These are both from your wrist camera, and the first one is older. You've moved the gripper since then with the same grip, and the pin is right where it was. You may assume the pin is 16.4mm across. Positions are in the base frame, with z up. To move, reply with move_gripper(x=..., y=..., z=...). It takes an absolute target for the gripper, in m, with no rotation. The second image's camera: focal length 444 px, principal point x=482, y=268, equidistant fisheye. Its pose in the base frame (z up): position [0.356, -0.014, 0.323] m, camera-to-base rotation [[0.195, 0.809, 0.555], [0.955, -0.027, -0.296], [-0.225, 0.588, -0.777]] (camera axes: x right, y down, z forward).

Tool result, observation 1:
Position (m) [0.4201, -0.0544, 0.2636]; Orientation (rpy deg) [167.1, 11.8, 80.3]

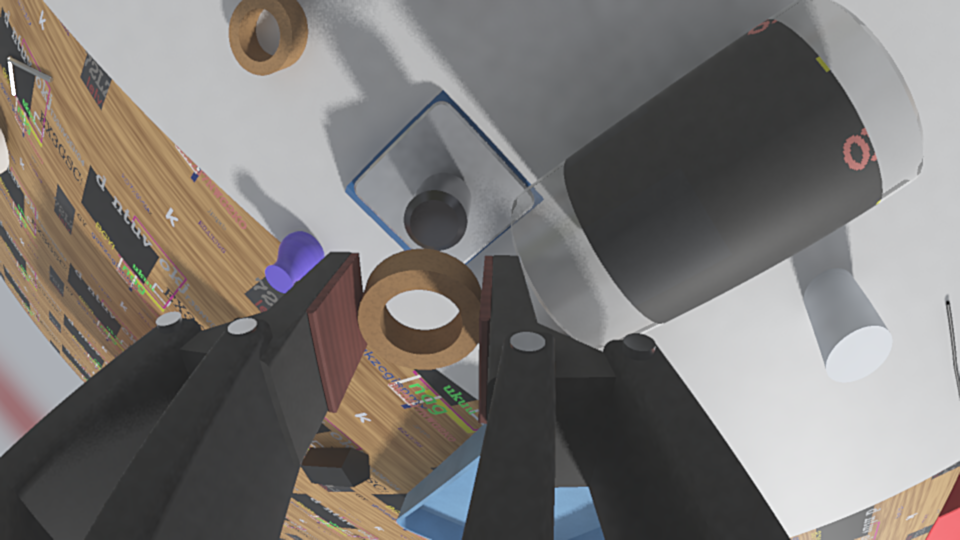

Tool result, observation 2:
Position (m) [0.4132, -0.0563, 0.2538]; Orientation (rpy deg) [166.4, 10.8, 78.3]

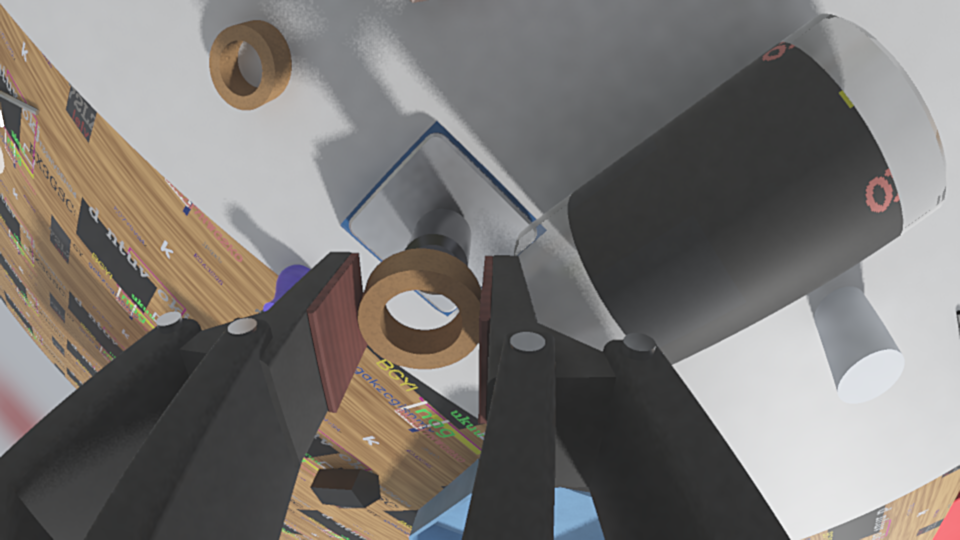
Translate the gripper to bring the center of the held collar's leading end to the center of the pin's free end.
move_gripper(x=0.4104, y=-0.0557, z=0.2457)
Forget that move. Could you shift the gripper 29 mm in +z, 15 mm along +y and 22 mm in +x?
move_gripper(x=0.4352, y=-0.0413, z=0.2828)
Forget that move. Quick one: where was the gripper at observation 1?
[0.4201, -0.0544, 0.2636]
